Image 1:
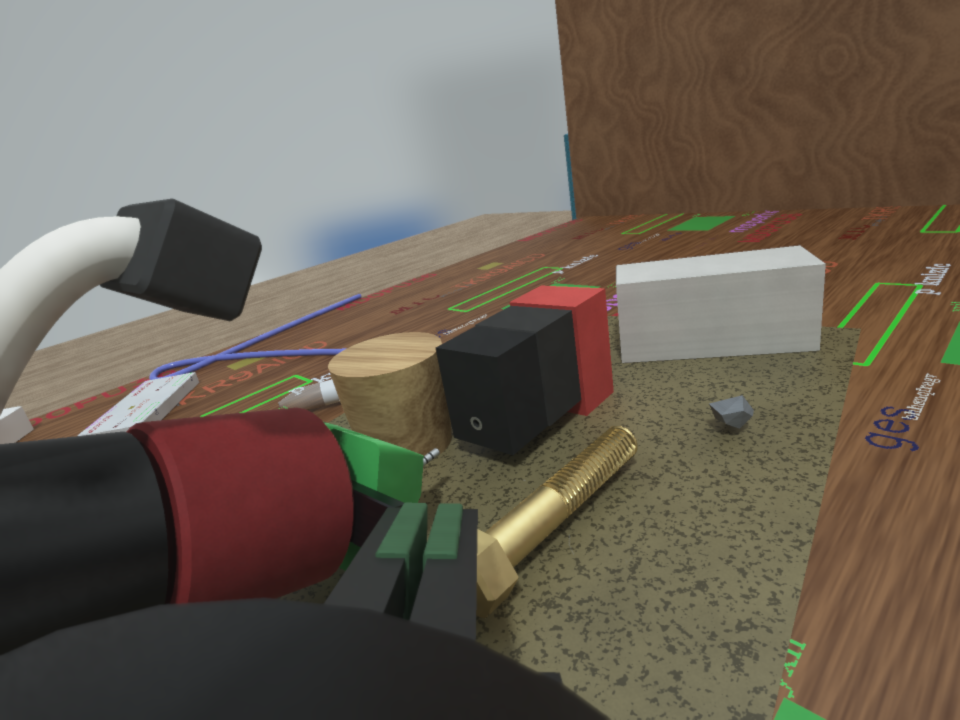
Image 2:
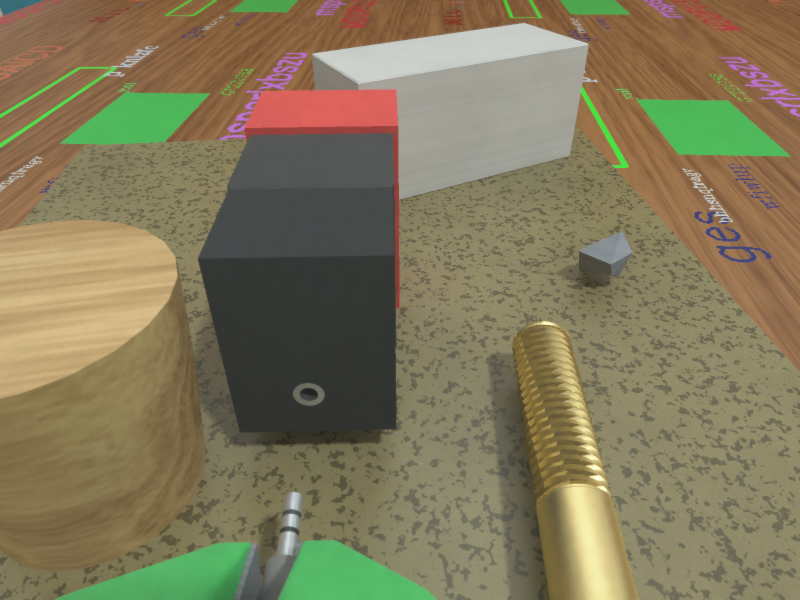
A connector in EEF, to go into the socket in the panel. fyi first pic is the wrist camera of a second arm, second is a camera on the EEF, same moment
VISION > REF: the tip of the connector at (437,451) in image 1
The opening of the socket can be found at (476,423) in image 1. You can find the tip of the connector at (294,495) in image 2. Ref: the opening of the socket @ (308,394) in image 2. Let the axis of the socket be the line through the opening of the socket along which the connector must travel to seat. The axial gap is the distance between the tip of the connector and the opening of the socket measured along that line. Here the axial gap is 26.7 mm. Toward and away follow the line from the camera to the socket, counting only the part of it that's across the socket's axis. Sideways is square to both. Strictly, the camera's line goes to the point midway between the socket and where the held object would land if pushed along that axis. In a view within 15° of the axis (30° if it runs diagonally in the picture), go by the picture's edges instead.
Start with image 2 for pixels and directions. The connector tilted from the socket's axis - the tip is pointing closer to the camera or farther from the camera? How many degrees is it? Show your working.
If it were straight, the connector would be seen about 55° from end-on
It's seen about 55° from end-on
Its rear end leans 55 - 55 = 0°
So: 0°

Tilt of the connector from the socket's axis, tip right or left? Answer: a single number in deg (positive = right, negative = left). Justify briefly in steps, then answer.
Tip at (294,495)
10 mm back along its center line: (287,543)
If it were straight, that would be at (287,543)
The difference has a component of 0.0 px left
At about 5.68 px/mm, that's 0.0 / 5.68 = 0.0 mm
Its rear end leans asin(0.0 / 10) = 0° that way
So: 0
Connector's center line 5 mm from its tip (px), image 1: (429,456)
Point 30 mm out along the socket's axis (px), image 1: (432,455)
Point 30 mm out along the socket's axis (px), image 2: (293,510)
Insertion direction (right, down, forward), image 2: [-0.02, -0.60, 0.80]
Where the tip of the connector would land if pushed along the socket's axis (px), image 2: (308,394)
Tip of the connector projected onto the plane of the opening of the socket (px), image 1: (476,423)

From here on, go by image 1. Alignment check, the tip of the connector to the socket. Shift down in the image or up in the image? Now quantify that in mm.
Down, 0.1 mm

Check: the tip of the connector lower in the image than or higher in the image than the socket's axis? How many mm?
Higher, 0.1 mm
